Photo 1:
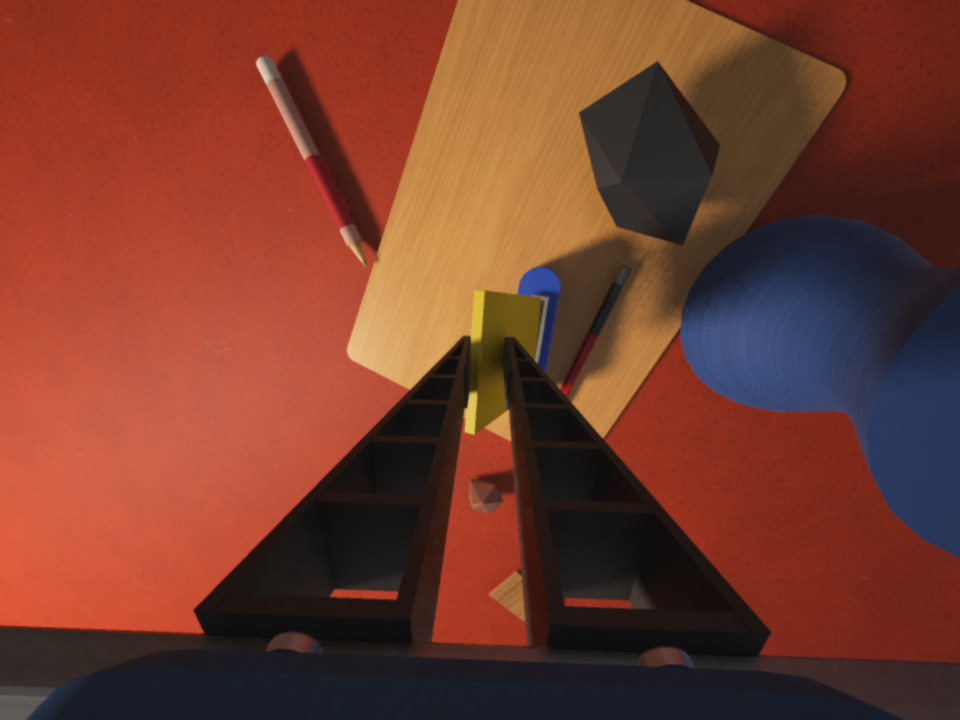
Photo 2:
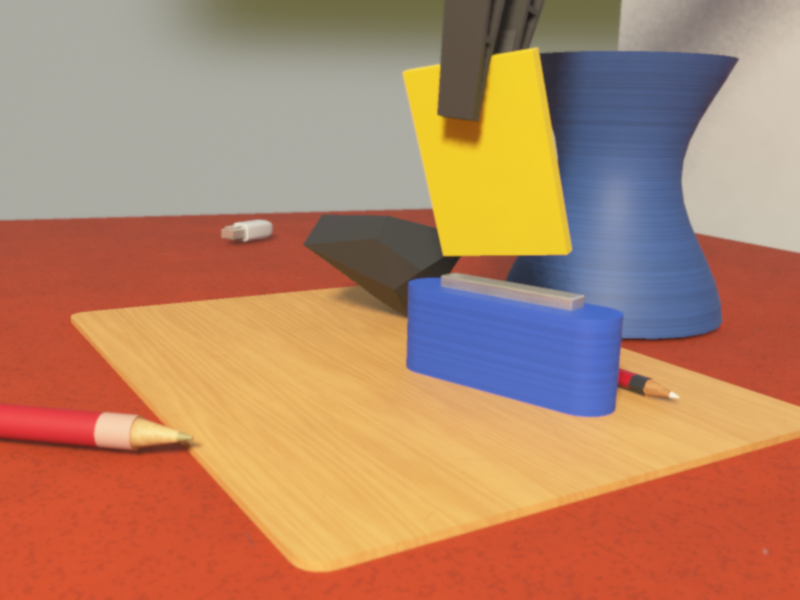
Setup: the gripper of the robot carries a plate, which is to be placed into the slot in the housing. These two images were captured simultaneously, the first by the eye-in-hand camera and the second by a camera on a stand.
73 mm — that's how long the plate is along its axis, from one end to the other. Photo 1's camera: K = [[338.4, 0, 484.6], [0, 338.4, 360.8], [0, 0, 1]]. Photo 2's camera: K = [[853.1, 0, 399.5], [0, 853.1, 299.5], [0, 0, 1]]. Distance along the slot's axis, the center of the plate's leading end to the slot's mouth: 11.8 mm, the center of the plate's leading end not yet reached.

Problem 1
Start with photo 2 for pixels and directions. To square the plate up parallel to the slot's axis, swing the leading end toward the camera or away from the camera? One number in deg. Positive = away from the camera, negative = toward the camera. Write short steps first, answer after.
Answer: If it were straight, the plate would be seen about 81° from end-on
It's seen about 72° from end-on
Its rear end leans 81 - 72 = 9° toward the camera, so its leading end points away from the camera
Answer: -9
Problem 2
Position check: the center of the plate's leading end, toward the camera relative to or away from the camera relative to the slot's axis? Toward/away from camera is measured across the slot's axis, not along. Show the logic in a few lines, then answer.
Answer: Photo 2: leading end at x=505, y=253, slot at x=509, y=284
Photo 1: leading end at x=532, y=345, slot at x=532, y=345
Let g be the gap along the axis, d the offset away from photo 2's camera, and s the offset to the right in photo 2
s ≈ -2.4 mm
In photo 2 it looks 11.8 mm out along the axis: 0.98 g + 0.2 d = 11.8
In photo 1 it looks -0.1 mm across the axis (right is positive): 0.82 d + 0.58 s = -0.1
Solving: g = 11.7 mm, d = 1.6 mm
Answer: away
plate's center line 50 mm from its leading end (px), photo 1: x=498, y=356
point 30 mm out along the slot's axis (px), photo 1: x=529, y=360
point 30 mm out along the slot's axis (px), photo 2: x=513, y=206
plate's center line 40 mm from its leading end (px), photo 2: x=484, y=151
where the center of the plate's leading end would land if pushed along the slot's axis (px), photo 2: x=503, y=283
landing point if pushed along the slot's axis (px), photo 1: x=533, y=341
